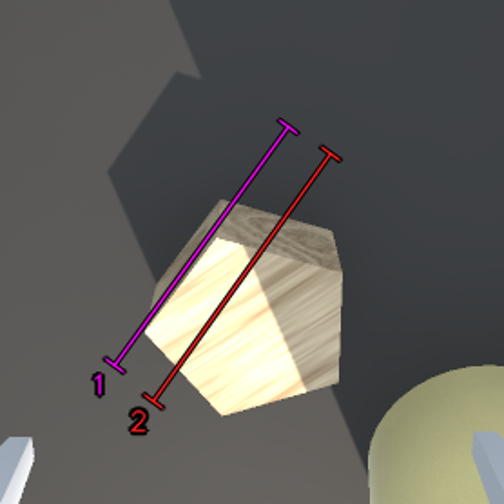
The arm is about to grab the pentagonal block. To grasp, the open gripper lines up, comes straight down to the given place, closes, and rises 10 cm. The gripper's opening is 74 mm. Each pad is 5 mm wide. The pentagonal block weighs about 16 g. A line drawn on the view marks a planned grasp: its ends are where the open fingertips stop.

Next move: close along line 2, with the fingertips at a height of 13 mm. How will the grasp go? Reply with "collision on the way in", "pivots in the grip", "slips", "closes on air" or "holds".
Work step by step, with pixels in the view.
Open fingertips: (153, 401) and (330, 153)
Way in: clear.
The fingers overlap it by 8 mm from their tips.
Width at the pads: 36 mm
Once gripped, the pads press on it about 20° from head-on.
Weight: about 16 g
Center of mass: (252, 305), 7 mm horizontally from the middle of where it's gripped
The pads can hold that.
Answer: holds
